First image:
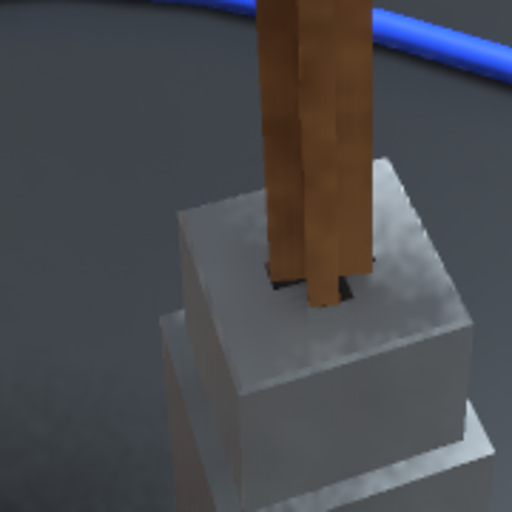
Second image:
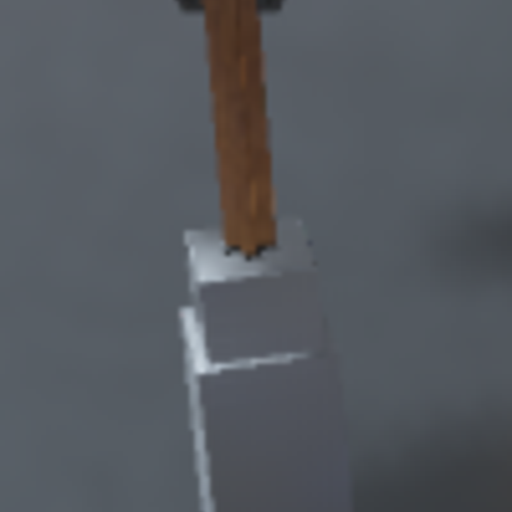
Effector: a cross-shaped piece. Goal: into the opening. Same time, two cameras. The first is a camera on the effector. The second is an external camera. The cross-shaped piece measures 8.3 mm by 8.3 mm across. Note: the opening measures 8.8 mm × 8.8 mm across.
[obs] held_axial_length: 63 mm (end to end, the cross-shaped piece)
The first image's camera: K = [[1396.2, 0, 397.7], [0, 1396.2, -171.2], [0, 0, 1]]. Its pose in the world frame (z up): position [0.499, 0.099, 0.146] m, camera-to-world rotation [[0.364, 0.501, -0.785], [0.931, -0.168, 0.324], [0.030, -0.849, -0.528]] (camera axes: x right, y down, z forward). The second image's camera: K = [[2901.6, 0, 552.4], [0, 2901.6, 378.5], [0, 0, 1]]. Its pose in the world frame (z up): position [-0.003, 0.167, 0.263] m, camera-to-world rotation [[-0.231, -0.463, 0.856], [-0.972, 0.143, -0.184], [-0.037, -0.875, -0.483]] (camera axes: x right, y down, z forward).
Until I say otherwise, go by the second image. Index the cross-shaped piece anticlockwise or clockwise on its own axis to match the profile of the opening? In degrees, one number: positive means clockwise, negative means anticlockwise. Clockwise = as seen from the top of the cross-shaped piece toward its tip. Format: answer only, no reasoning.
-15
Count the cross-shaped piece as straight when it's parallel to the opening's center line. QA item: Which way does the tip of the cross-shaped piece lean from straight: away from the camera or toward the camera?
The tip leans 2° away from the camera.
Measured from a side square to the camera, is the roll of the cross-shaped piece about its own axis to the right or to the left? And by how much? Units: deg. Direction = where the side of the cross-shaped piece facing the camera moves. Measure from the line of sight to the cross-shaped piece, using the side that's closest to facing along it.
Hard to tell from this view: probably between 32° left and 15° right. A closer look or another angle would help.
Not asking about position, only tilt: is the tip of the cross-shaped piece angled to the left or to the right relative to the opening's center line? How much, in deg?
Left, 1°
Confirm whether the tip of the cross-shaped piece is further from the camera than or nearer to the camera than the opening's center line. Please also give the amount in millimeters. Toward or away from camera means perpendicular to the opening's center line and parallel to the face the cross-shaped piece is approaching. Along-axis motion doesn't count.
Further, 1.0 mm
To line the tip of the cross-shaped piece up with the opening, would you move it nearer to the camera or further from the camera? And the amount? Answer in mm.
Nearer, 1.0 mm
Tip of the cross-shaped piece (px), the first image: [320, 270]
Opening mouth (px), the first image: [319, 262]
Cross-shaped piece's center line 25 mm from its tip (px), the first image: [314, 29]
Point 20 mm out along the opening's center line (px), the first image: [319, 79]
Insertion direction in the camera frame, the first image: [-0.03, 0.85, 0.53]
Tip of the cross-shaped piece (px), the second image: [250, 243]
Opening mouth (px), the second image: [250, 247]
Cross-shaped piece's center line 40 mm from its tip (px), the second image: [232, 17]
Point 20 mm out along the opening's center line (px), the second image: [239, 135]
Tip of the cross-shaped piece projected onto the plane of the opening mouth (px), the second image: [250, 245]
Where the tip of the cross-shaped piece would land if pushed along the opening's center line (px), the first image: [320, 272]
